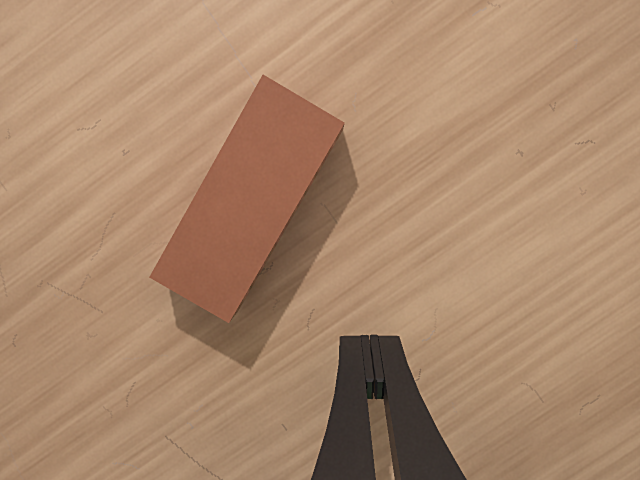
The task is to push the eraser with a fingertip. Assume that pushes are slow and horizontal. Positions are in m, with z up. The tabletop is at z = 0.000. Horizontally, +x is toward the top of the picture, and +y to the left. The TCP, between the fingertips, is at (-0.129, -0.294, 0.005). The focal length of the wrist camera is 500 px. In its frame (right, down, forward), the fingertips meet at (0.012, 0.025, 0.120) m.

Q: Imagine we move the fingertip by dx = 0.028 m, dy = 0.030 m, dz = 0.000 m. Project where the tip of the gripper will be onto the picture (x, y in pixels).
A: (244, 226)

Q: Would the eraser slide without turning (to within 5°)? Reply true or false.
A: false
